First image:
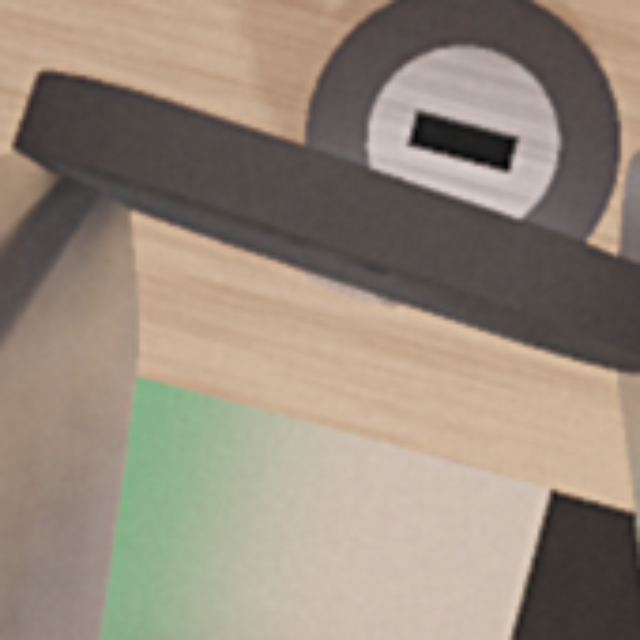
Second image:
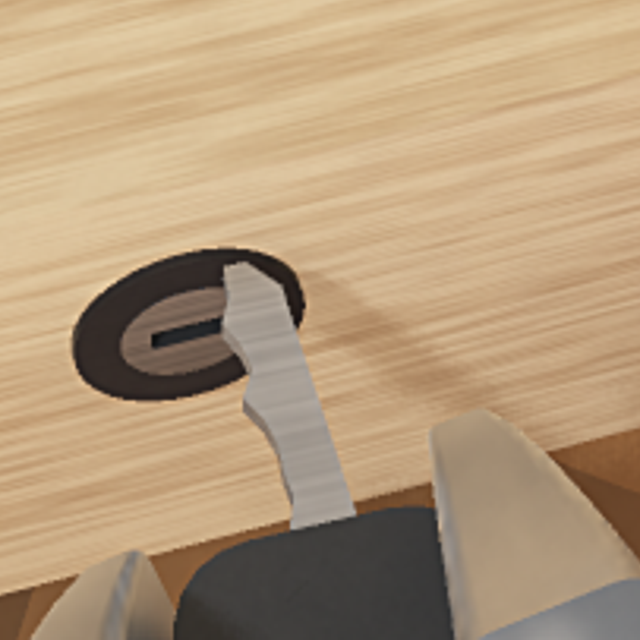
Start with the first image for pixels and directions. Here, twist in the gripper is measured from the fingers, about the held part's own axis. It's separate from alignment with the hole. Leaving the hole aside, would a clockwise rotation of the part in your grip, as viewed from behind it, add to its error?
Yes
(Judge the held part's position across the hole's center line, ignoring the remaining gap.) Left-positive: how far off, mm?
6.5 mm
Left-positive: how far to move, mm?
-6.5 mm
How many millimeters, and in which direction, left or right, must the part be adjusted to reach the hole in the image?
6.5 mm, right
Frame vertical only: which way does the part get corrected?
Toward the top
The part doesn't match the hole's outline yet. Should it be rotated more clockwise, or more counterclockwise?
It should be rotated more counterclockwise.
